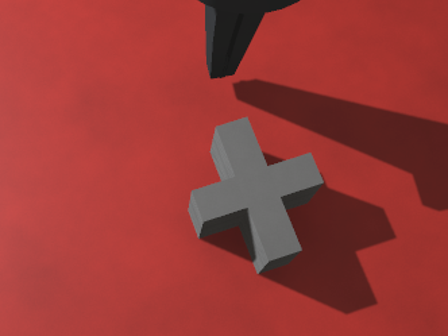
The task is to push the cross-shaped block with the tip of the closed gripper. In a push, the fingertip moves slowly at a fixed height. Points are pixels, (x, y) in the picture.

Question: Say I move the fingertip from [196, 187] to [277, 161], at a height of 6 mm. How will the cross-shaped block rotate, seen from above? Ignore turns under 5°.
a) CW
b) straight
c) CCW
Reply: a
